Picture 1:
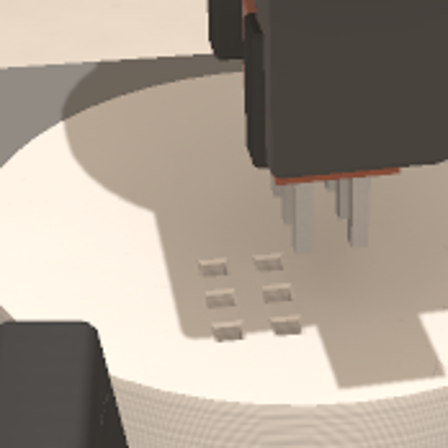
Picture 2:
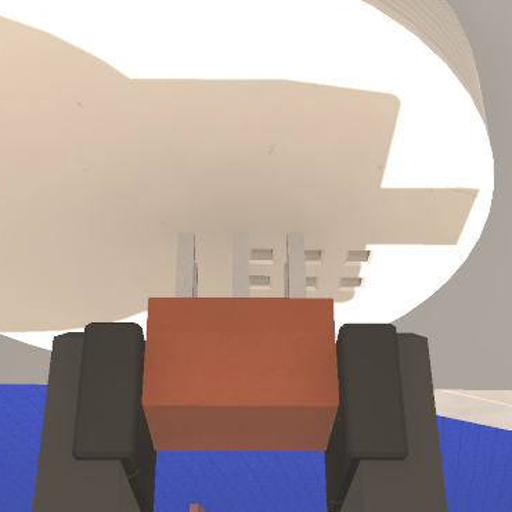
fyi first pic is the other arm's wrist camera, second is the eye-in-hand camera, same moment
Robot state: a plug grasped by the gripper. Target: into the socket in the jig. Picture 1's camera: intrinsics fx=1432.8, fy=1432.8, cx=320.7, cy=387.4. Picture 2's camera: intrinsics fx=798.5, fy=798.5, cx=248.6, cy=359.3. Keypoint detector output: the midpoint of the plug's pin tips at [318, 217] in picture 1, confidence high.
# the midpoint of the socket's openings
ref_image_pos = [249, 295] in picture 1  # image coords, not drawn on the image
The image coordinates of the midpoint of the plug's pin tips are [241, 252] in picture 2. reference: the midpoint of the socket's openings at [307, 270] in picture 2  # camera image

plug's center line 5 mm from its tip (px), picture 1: [318, 187]
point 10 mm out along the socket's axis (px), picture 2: [309, 322]
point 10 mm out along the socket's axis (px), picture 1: [248, 234]
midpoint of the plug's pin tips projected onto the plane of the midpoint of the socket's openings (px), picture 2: [241, 227]
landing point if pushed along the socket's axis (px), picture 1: [318, 244]
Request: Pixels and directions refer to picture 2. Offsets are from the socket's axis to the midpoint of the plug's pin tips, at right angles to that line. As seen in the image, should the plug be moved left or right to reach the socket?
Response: Right
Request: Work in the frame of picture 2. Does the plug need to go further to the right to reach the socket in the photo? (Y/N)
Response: Y
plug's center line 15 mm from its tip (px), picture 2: [240, 339]
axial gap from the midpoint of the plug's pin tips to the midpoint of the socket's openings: 4.7 mm
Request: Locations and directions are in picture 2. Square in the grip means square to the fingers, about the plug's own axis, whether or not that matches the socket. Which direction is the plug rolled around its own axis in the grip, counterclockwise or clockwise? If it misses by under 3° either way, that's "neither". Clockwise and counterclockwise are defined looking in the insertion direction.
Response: neither
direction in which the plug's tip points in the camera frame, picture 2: [0.00, -0.89, 0.45]
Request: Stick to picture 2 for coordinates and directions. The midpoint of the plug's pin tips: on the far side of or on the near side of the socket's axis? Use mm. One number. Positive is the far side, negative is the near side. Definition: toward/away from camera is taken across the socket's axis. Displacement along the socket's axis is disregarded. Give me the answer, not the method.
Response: -12.7
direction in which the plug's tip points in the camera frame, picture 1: [-0.01, 0.79, 0.61]
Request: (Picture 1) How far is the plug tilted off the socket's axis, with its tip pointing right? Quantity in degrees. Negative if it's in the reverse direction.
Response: 0
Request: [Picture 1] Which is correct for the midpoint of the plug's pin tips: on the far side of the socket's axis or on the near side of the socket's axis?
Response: far side
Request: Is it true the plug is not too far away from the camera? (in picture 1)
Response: No
